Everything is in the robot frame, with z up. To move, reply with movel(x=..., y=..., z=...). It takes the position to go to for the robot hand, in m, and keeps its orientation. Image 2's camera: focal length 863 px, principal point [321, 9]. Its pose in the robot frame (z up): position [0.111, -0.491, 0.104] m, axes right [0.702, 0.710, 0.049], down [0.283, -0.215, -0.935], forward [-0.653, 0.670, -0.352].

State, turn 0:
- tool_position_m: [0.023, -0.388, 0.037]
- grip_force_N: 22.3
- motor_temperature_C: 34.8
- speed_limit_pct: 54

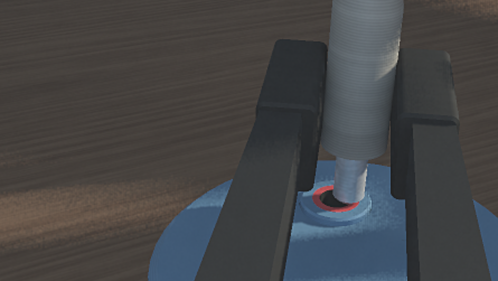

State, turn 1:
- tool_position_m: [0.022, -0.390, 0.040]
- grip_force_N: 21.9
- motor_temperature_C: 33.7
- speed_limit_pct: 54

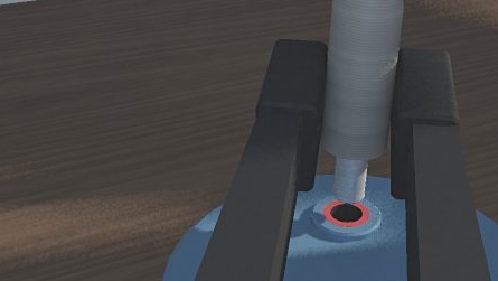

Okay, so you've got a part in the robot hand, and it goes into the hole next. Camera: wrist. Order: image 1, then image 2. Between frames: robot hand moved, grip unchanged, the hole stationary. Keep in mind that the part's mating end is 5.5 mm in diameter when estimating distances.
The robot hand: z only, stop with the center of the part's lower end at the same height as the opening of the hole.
movel(x=0.022, y=-0.390, z=0.037)

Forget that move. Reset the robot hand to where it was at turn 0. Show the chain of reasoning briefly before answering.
Now at [0.022, -0.390, 0.040]
Move by [0.001, 0.002, -0.003]
x: 0.022 + 0.001 = 0.023
y: -0.390 + 0.002 = -0.388
z: 0.040 - 0.003 = 0.037
Final answer: movel(x=0.023, y=-0.388, z=0.037)
